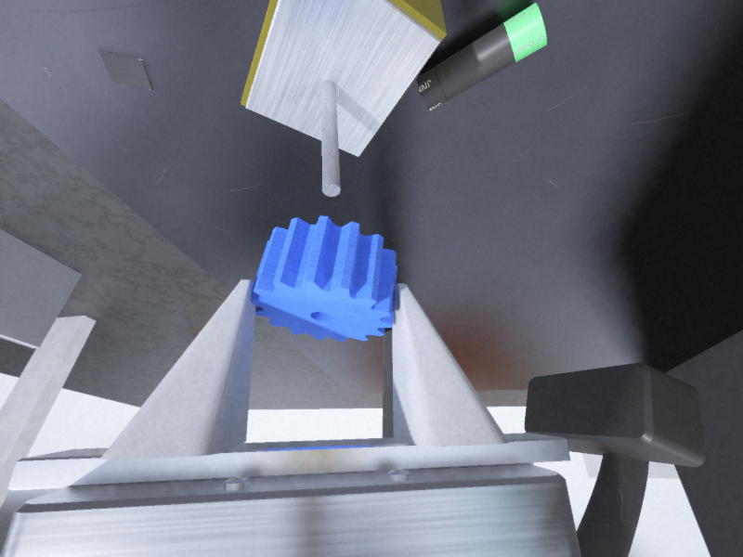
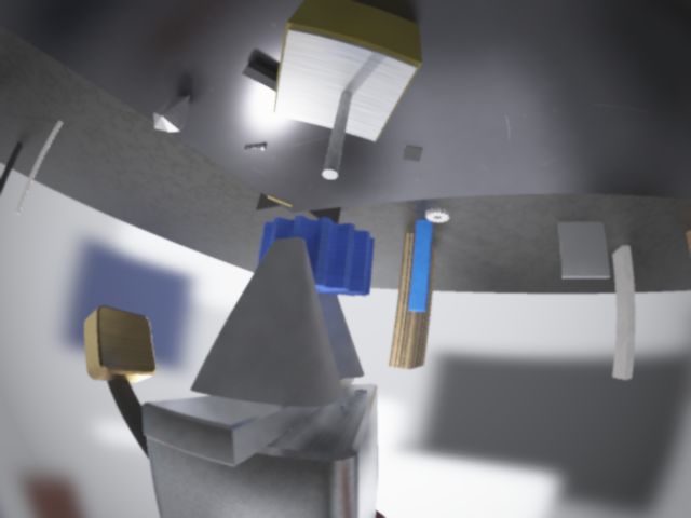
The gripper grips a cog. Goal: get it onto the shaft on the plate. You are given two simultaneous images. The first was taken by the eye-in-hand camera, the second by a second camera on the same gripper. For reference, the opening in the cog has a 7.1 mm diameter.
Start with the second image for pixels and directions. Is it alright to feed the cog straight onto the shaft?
Not yet. Tilt the cog's tail end 3° left and 10° toward the camera, pivoting on its leading end. Then guide it straight on.
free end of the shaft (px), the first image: x=331, y=190
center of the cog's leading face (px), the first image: x=333, y=259
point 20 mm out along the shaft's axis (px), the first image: x=332, y=233
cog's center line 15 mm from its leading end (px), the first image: x=325, y=298
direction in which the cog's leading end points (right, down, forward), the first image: [0.10, -0.86, 0.50]
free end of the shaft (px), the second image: x=330, y=174
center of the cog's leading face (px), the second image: x=318, y=235
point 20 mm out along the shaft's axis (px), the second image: x=322, y=212
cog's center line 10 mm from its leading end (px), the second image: x=315, y=260
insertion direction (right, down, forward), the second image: [0.12, -0.92, 0.37]
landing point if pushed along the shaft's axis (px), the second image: x=330, y=174
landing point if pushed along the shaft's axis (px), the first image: x=331, y=190
